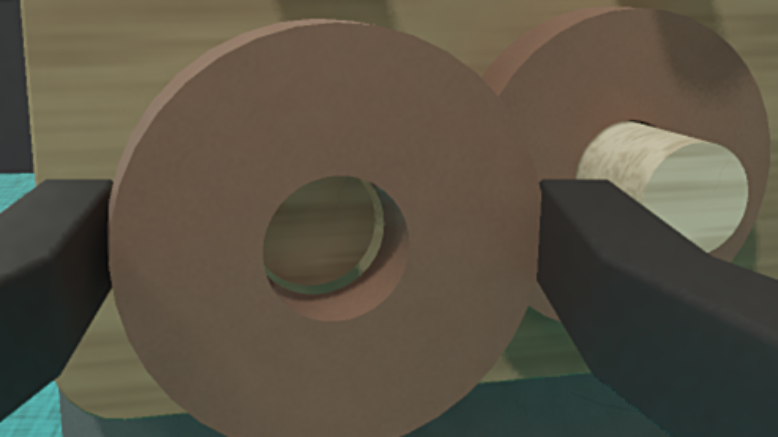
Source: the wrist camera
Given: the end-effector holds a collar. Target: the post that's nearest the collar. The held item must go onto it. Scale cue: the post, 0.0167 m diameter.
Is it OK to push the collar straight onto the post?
Yes. It's lined up and straight, so slide it straight on.
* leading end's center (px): (317, 228)
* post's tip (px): (313, 223)
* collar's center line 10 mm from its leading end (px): (335, 248)
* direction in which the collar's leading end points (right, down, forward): [-0.23, -0.24, 0.94]
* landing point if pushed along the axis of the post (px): (313, 224)
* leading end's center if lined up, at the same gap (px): (316, 227)
